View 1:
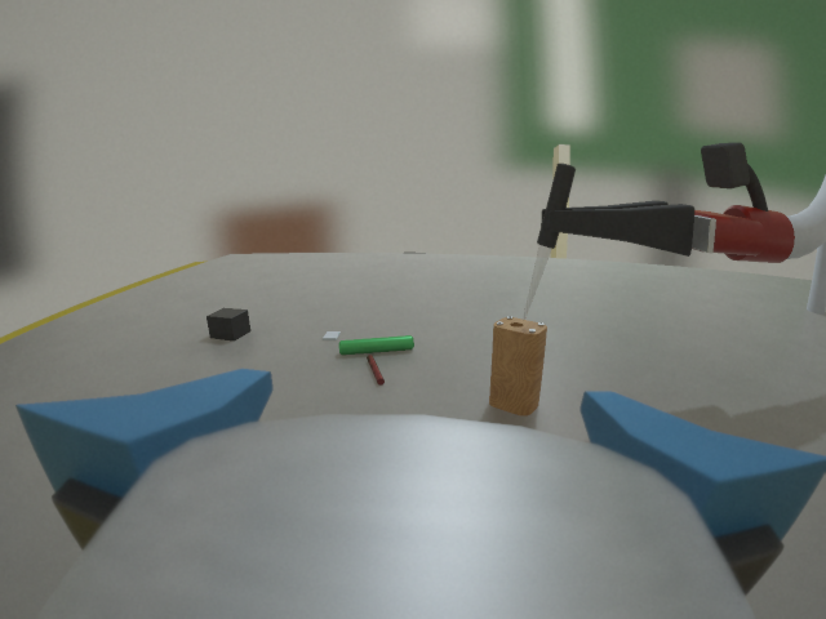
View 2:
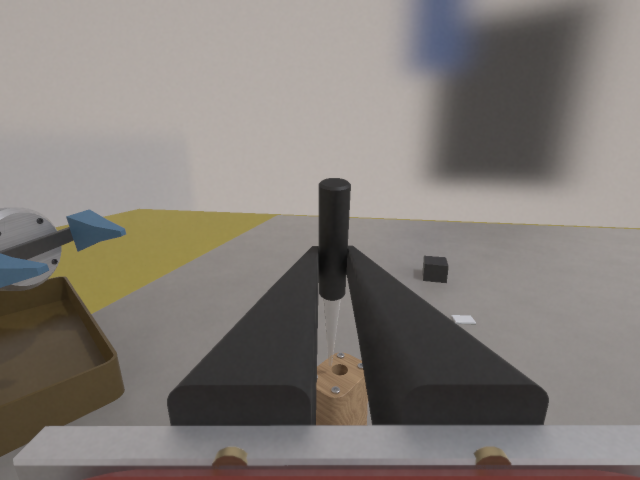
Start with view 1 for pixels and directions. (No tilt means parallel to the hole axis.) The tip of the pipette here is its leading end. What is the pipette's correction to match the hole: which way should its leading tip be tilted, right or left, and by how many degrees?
Right, 13.4 degrees
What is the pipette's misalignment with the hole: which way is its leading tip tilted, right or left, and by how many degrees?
Left, 13.4 degrees
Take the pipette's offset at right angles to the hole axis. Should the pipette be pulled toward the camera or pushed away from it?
pushed
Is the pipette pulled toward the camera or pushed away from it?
pulled
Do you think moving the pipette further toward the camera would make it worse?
Yes
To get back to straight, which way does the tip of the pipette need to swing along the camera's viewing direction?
Away from the camera
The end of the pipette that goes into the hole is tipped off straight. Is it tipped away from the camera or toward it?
toward
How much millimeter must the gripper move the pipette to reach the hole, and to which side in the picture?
4.6 mm to the left
